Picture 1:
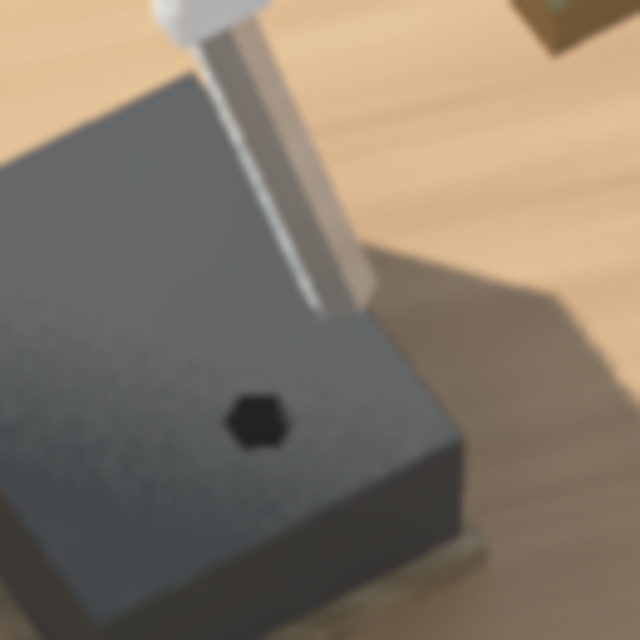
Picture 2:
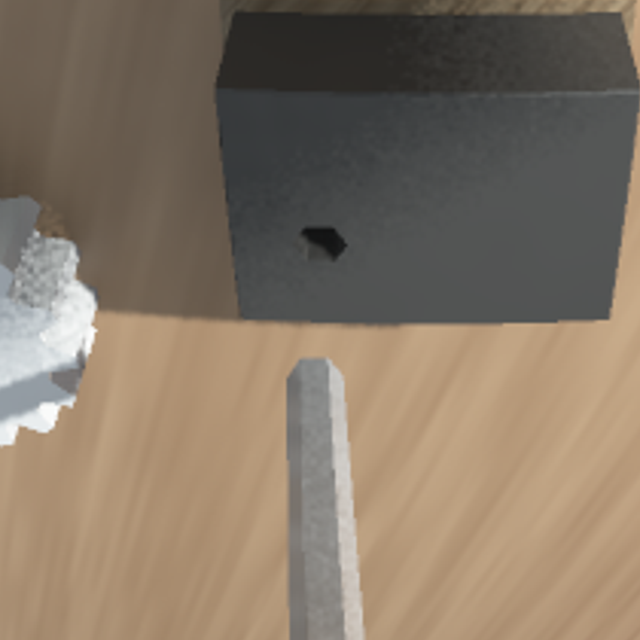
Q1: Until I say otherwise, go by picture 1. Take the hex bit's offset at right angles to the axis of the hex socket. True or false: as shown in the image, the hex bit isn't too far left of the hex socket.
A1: True

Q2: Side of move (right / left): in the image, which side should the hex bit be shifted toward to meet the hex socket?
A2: Left

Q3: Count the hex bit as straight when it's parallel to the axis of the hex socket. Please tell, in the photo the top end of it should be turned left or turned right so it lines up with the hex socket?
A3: right

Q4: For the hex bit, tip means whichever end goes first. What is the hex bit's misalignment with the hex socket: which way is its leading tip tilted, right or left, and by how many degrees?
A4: Right, 14 degrees

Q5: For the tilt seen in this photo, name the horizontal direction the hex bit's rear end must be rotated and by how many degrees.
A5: Right, 14°

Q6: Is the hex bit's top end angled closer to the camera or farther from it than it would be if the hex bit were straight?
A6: It's angled closer to the camera.

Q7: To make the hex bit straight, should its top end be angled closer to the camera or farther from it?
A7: It should be angled farther from the camera.

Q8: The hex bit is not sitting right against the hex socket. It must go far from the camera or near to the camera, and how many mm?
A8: Near to the camera, by 3.7 mm.

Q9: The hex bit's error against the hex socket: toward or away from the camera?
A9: Away

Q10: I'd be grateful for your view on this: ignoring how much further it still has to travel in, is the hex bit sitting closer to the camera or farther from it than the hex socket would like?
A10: farther
